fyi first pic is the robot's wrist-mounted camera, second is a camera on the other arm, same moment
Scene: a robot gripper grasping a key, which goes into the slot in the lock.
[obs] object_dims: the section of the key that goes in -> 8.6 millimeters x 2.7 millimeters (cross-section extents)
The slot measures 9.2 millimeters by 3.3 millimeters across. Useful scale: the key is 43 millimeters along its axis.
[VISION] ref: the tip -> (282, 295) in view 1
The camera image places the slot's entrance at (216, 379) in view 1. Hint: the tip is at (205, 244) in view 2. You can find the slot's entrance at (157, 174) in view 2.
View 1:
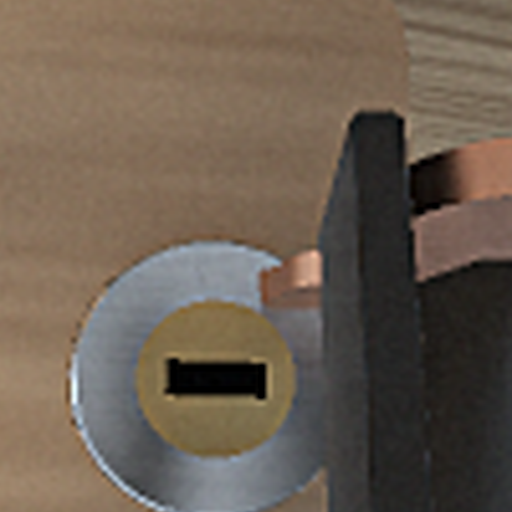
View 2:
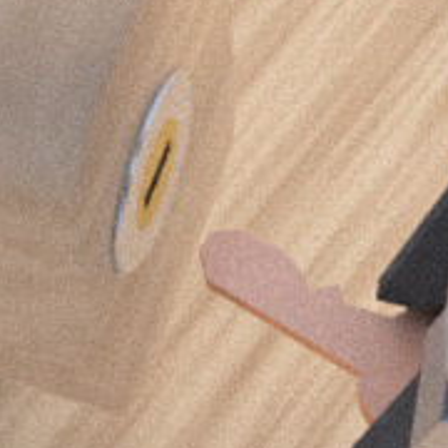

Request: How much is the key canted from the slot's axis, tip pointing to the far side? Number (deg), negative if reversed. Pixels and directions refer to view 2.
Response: 3
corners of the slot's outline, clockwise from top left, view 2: (169, 136), (170, 149), (145, 212), (143, 199)
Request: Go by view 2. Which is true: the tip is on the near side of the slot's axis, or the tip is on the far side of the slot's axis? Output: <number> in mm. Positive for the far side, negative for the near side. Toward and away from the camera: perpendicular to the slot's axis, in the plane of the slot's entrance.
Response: 4
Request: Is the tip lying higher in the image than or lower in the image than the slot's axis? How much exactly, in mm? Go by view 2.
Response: 7 mm lower
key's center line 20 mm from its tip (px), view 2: (341, 326)
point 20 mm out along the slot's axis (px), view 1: (272, 357)
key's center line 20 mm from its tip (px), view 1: (411, 246)
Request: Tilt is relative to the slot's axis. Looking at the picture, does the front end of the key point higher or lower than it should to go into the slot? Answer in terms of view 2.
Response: higher
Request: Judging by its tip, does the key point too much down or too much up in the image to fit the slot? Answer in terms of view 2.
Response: up
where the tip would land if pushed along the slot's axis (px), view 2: (149, 227)
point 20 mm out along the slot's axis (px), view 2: (312, 219)
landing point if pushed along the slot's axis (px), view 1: (261, 306)
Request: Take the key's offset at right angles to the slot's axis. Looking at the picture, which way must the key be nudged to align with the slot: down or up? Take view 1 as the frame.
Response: Down
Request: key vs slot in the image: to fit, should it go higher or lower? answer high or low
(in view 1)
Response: low
